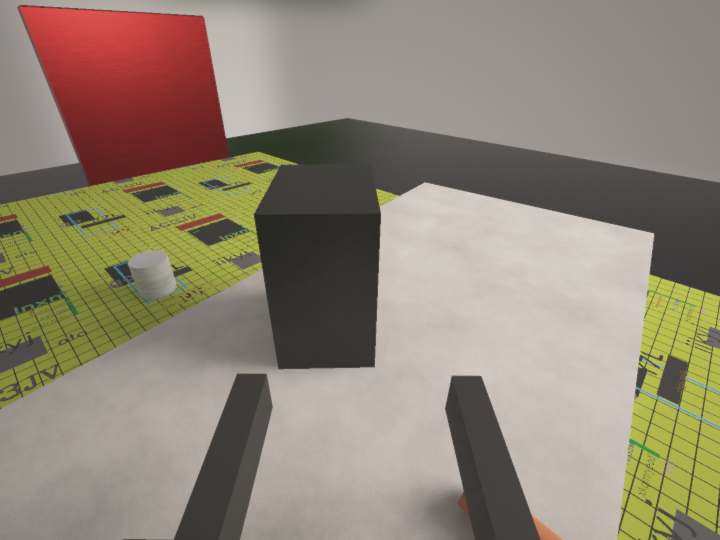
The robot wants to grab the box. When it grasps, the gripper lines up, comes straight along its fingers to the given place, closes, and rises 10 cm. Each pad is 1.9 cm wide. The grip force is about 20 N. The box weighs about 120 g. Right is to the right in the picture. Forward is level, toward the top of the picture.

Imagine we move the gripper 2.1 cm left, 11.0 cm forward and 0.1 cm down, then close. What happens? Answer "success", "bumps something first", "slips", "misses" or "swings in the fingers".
success
